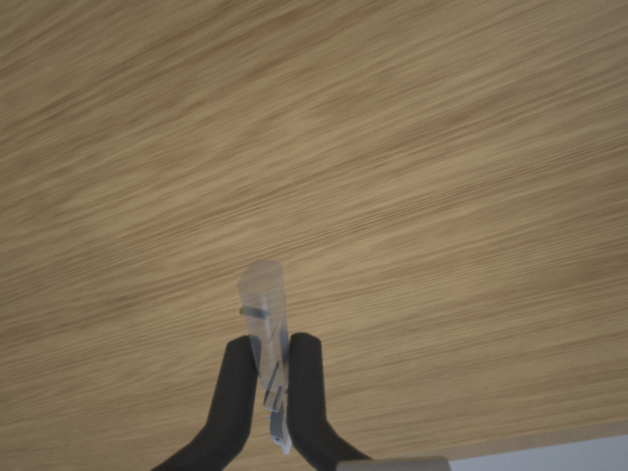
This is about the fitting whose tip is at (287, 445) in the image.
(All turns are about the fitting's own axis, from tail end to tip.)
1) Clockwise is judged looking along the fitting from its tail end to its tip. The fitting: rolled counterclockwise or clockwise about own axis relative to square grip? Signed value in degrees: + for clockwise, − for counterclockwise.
16
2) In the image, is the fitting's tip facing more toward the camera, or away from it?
Away
